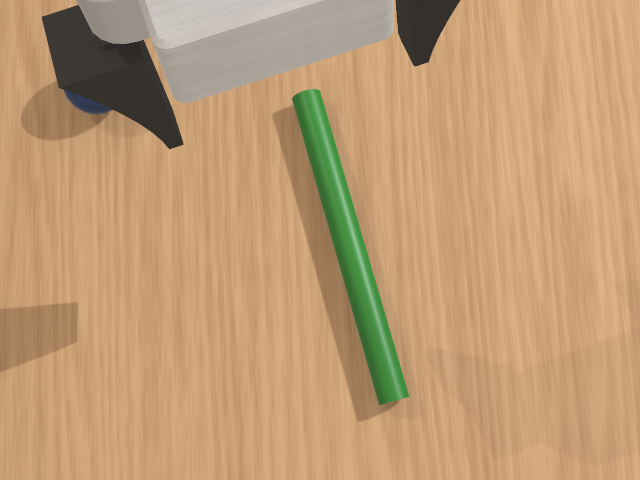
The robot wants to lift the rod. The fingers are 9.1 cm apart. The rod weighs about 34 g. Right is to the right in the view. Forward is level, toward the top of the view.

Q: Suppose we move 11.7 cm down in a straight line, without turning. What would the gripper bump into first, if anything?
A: Nothing
